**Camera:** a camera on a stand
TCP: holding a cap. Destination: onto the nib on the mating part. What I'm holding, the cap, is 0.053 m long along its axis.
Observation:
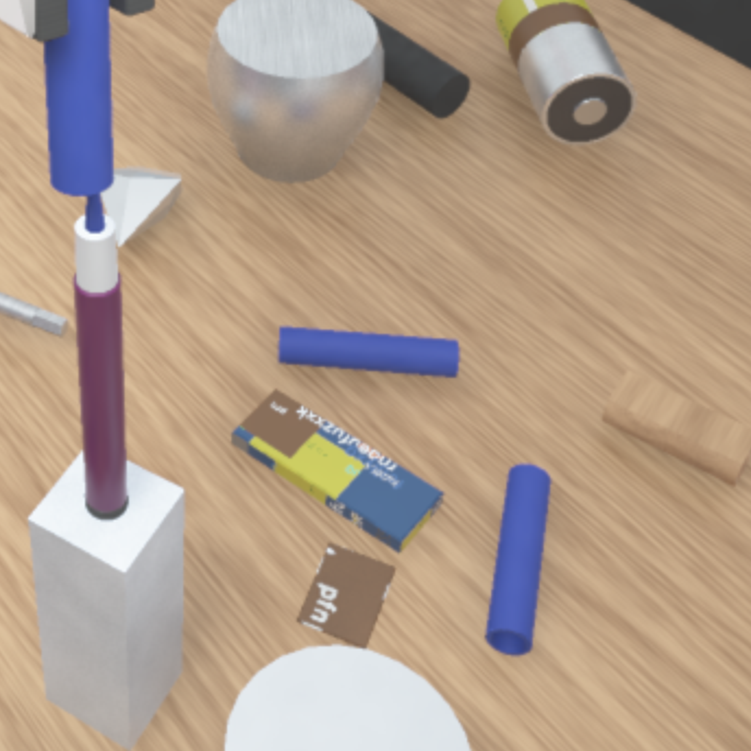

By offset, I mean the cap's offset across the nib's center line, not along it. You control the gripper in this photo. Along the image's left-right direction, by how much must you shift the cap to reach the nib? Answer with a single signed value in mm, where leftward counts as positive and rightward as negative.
-2.0 mm
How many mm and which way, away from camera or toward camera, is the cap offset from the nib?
4.1 mm toward the camera.
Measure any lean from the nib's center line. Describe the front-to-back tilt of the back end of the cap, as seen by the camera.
Leaning away from the camera
